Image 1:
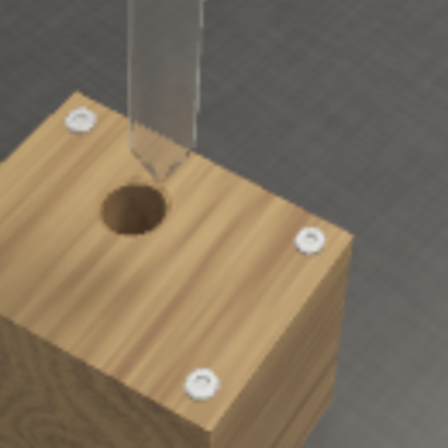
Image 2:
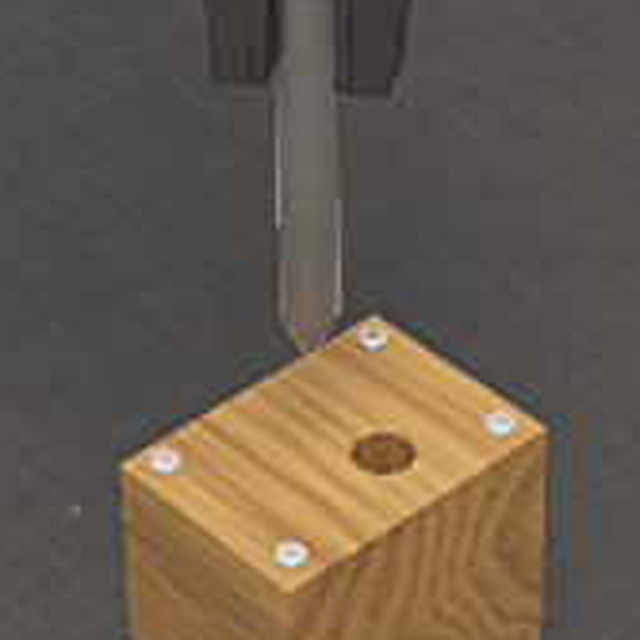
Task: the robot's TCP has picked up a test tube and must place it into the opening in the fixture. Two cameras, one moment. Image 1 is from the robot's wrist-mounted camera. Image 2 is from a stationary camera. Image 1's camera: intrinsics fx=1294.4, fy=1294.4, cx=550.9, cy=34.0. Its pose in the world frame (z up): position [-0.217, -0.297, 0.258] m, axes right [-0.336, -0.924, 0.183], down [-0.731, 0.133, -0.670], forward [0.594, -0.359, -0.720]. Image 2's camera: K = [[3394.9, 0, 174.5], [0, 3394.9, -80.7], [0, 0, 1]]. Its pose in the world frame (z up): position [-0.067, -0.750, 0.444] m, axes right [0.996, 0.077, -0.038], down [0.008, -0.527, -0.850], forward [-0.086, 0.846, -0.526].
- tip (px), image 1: (161, 176)
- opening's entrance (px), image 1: (133, 206)
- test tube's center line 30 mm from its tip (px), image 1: (165, 44)
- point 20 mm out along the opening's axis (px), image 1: (127, 135)
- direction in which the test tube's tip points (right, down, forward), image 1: [-0.23, 0.69, 0.69]
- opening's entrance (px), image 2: (383, 449)
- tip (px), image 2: (309, 350)
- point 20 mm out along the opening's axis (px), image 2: (382, 357)
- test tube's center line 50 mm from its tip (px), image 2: (308, 113)
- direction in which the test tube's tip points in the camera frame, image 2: [0.02, 0.82, 0.57]
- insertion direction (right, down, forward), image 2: [0.04, 0.85, 0.53]
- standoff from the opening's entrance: 24.0 mm
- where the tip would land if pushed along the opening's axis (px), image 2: (311, 462)
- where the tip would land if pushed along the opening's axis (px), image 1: (165, 260)

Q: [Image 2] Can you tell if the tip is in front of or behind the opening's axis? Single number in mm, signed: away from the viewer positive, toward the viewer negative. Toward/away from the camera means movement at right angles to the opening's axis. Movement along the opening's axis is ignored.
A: -3.0

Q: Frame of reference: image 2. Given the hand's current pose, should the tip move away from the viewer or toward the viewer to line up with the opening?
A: away

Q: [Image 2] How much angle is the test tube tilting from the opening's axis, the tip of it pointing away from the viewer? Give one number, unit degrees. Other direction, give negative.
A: 3

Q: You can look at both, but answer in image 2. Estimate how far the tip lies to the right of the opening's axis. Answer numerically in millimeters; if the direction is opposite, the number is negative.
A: -12.2
